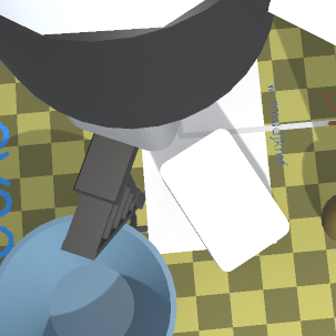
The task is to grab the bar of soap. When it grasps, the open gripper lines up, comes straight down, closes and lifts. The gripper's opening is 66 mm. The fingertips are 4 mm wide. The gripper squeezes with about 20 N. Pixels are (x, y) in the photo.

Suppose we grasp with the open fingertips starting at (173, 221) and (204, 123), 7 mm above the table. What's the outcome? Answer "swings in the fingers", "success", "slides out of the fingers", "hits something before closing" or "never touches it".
slides out of the fingers
